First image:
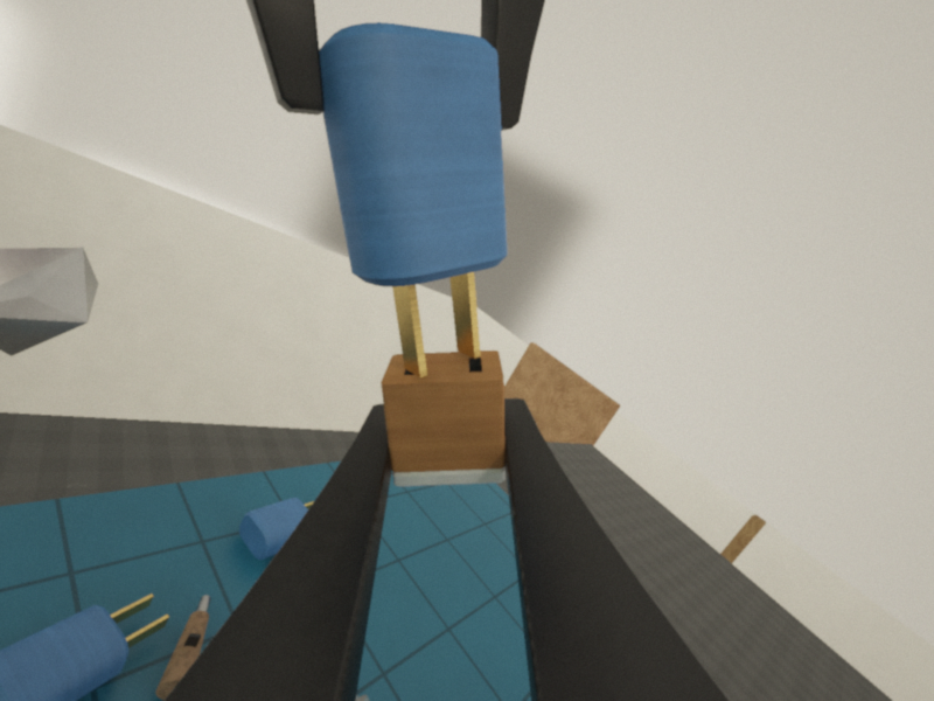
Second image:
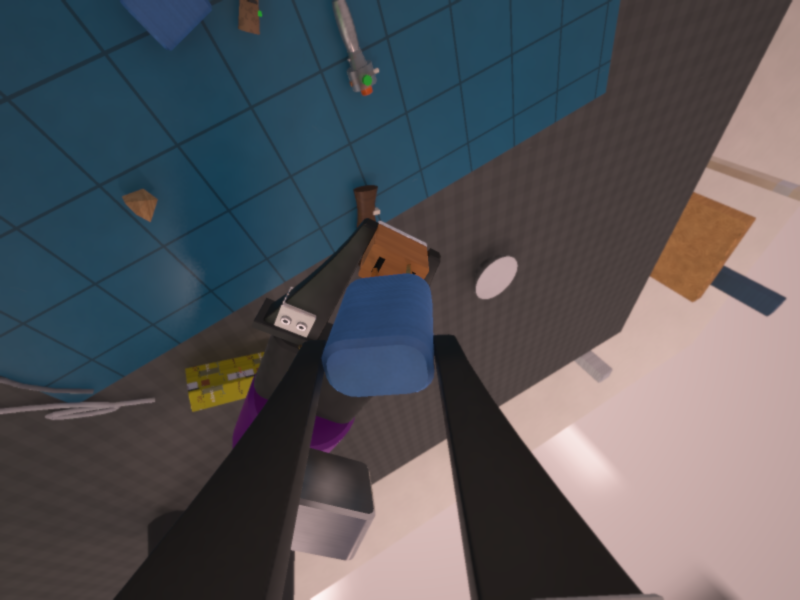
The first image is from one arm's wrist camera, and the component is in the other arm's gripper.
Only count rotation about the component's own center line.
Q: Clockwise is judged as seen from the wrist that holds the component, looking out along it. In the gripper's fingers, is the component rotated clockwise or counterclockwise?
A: Counterclockwise
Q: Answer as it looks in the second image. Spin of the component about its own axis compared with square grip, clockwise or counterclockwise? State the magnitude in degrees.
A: 7° counterclockwise
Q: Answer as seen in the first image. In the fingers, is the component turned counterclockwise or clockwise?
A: Counterclockwise
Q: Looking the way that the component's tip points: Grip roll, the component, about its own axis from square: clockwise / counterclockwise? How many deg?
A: 7° counterclockwise
